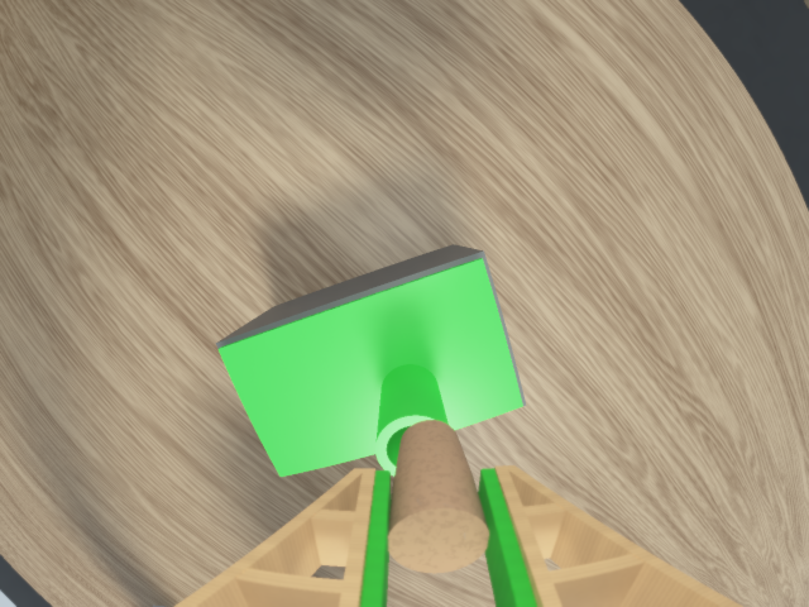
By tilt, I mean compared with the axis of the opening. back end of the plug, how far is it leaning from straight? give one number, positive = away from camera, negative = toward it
+2.6°
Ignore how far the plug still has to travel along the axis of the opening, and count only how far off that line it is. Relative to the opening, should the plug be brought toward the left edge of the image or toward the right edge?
It should be brought toward the left edge.
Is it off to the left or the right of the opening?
right
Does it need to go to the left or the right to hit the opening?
left
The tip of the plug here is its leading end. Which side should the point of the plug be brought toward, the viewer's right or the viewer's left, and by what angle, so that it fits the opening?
The viewer's left, 1.7°
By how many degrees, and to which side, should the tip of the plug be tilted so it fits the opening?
1.7° to the left
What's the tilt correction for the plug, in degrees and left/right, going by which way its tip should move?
1.7° left
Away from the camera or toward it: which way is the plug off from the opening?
toward
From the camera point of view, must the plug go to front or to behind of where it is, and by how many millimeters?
To behind, 11.7 mm
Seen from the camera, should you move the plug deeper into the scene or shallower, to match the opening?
Deeper
